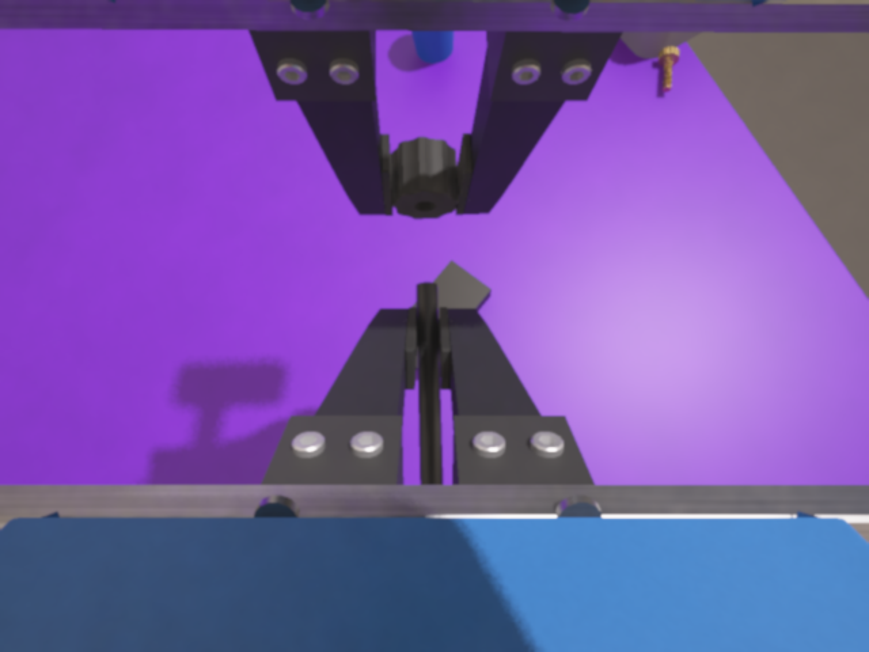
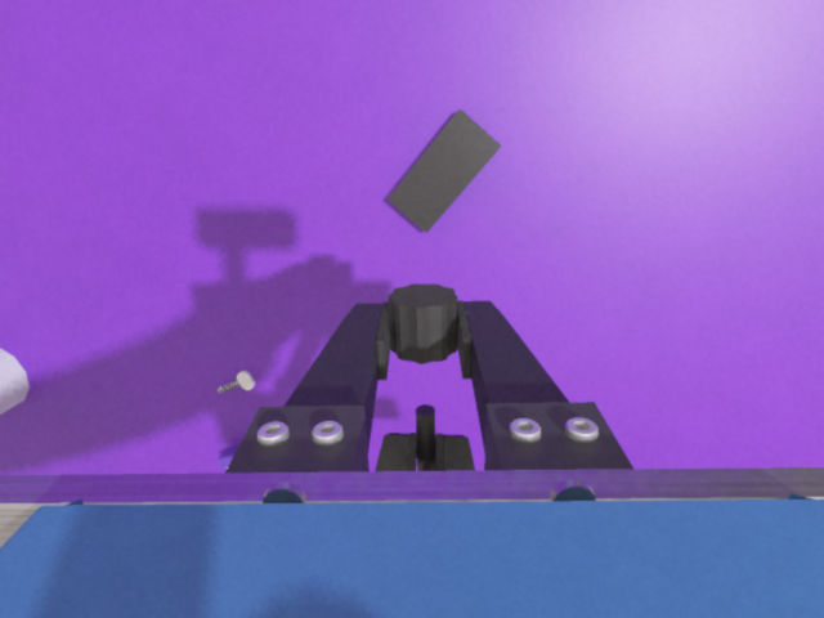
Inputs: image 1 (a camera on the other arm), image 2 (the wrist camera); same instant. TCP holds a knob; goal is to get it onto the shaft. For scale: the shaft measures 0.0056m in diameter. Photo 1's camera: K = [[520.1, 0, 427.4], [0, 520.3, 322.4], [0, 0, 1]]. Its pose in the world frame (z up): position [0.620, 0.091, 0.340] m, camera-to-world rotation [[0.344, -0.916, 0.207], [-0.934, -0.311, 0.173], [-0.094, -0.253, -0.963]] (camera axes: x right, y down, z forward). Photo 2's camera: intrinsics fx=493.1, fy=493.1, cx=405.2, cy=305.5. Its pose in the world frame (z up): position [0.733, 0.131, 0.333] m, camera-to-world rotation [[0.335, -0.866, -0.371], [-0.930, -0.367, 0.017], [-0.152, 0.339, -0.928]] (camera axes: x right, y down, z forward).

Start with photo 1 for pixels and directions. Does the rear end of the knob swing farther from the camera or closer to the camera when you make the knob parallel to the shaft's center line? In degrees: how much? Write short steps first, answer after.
Leading end at [425, 206]
10 mm back along its center line: [424, 171]
If it were straight, that would be at [424, 171]
The difference has a component of 0.0 px closer to the camera
At about 1.88 px/mm, that's 0.0 / 1.88 = 0.0 mm
Its rear end leans asin(0.0 / 10) = 0° that way
Answer: 0 degrees
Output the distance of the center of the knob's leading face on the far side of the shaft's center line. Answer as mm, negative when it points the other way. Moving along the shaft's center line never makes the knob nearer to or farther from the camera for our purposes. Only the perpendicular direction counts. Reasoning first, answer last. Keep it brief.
Photo 1: leading end at [425, 206], shaft at [426, 285]
Photo 2: leading end at [423, 348], shaft at [425, 409]
Let g be the gap along the axis, d the offset away from photo 1's camera, and s the offset to the right in photo 1
s ≈ 0.1 mm
In photo 1 it looks 20.7 mm out along the axis: 0.96 g - 0.29 d = 20.7
In photo 2 it looks 15.8 mm out along the axis: 0.83 g + 0.56 d - 0.02 s = 15.8
Solving: g = 20.8 mm, d = -2.6 mm
Answer: -2.6
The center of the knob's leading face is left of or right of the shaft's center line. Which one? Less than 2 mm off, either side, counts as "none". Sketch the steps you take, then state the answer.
Leading end at [425, 206], shaft at [426, 285]
Gap along the axis ≈ 20.8 mm
Pushed straight on, it lands at [427, 282]
Its miss has a component of 0.4 px right
Scale that way ≈ 3.88 px/mm
Offset = 0.4 / 3.88 = 0.1 mm
Answer: none
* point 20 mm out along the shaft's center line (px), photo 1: [424, 213]
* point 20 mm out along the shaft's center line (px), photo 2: [423, 346]
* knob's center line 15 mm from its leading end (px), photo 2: [422, 294]
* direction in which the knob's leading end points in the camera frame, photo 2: [0.03, 0.93, 0.37]
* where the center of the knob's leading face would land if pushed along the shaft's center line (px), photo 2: [425, 415]
